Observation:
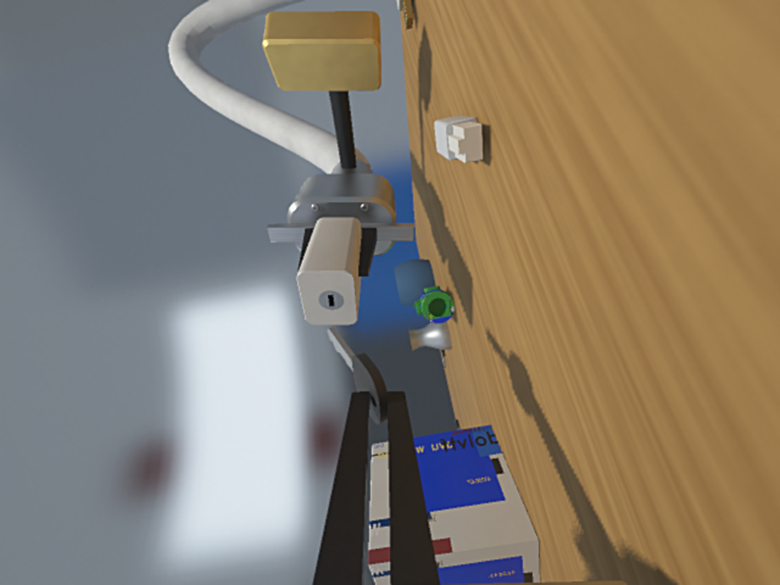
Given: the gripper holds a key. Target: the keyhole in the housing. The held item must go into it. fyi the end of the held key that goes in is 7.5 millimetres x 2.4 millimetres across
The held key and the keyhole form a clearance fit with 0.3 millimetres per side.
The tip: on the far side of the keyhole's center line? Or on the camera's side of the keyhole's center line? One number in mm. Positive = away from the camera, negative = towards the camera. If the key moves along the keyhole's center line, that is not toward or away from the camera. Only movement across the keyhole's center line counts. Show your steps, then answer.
Tip at (329, 331), keyhole at (331, 300)
Gap along the axis ≈ 26.6 mm
Pushed straight in, it lands at (336, 294)
Its miss has a component of 6.4 px towards the camera
Scale that way ≈ 1.43 px/mm
Offset = 6.4 / 1.43 = 4.5 mm
Final answer: -4.5
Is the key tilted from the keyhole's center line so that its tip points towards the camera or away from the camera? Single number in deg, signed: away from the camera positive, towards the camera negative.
+21
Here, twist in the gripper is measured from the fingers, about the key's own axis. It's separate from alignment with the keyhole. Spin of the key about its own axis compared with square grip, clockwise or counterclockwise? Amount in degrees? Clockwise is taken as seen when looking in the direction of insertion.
3 deg counterclockwise
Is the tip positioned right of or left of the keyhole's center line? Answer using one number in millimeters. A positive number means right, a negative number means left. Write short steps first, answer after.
Tip at (329, 331), keyhole at (331, 300)
Gap along the axis ≈ 26.6 mm
Pushed straight in, it lands at (336, 294)
Its miss has a component of 4.2 px right
Scale that way ≈ 1.91 px/mm
Offset = 4.2 / 1.91 = 2.2 mm
Final answer: +2.2
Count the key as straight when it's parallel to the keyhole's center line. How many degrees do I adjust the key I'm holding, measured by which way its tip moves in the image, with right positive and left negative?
24°
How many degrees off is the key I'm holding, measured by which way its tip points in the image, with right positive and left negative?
-24°
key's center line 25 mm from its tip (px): (350, 360)
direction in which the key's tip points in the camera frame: [-0.48, -0.34, 0.81]
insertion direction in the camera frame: [-0.02, -0.60, 0.80]
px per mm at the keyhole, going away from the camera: 1.4
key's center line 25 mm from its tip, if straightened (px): (321, 377)
